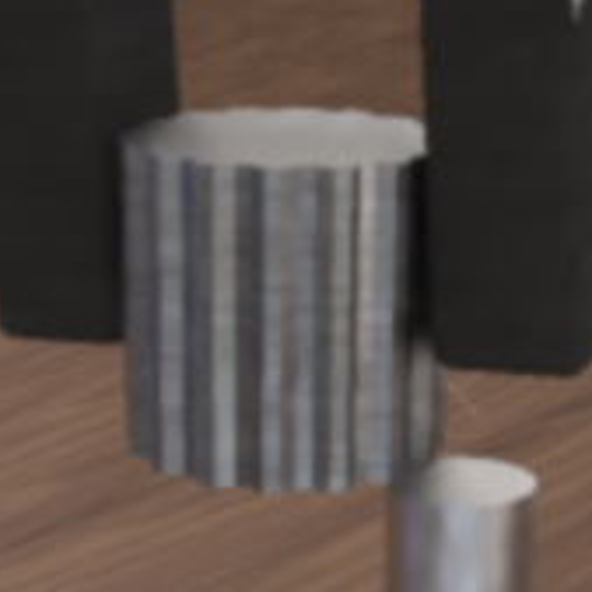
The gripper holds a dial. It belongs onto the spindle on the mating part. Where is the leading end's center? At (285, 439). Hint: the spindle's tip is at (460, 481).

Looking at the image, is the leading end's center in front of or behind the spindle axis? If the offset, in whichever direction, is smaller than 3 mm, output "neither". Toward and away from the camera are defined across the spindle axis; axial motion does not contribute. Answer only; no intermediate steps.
behind
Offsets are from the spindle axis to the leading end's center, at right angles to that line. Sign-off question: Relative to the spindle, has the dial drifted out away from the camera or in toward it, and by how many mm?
Out away from the camera, 5.5 mm
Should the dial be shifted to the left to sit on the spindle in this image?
No
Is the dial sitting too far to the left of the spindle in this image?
Yes
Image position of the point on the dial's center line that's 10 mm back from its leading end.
(287, 249)
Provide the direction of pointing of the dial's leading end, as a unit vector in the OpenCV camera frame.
[-0.02, 0.94, 0.33]
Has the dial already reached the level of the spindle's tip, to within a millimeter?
yes
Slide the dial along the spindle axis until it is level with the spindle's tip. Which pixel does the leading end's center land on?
(285, 445)
